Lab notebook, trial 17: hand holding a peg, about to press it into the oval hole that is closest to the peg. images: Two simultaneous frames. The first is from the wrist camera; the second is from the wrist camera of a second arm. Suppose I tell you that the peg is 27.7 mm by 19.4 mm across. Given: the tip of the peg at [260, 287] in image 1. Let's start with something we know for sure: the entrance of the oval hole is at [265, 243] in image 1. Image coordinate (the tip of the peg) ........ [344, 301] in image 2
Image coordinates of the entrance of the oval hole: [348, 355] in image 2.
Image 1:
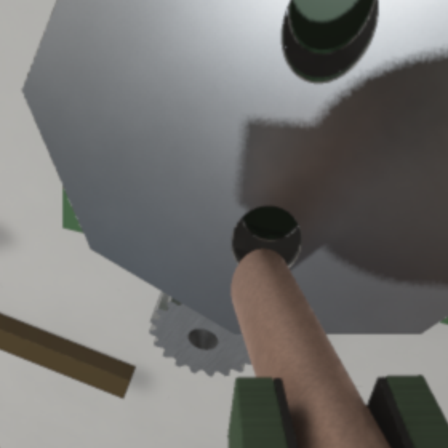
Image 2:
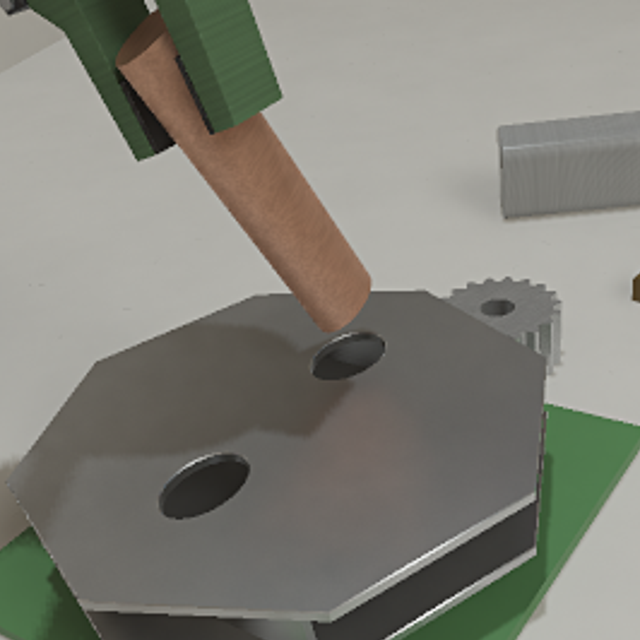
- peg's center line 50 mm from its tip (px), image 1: [299, 377]
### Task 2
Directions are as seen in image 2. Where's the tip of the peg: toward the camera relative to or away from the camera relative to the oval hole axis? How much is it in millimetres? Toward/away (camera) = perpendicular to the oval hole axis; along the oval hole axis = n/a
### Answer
away, 5.0 mm
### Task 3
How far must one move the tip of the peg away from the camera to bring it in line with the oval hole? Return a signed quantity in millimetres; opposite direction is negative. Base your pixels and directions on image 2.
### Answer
-5.0
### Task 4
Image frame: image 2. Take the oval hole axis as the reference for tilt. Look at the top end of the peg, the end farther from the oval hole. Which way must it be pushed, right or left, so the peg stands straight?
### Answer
Right
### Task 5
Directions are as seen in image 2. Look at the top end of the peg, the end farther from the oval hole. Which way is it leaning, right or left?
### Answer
Left
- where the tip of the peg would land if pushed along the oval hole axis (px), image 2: [352, 346]
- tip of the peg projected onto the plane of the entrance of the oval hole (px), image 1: [267, 255]
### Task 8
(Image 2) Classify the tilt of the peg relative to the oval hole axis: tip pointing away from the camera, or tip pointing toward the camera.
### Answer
away
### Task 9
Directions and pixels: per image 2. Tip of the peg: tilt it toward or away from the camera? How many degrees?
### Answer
Toward, 6°
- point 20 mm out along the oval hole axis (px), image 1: [258, 281]
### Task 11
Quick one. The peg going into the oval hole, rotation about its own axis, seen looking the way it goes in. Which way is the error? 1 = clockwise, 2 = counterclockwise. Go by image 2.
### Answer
2
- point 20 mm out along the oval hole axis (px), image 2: [337, 300]
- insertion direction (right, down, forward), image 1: [0.29, -0.61, 0.74]
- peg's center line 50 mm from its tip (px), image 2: [252, 173]
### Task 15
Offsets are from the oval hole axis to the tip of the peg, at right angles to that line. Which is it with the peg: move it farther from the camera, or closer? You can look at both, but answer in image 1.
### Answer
Move it closer to the camera, 5.3 mm.
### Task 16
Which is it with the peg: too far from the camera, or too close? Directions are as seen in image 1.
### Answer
Too far from the camera, 5.3 mm.
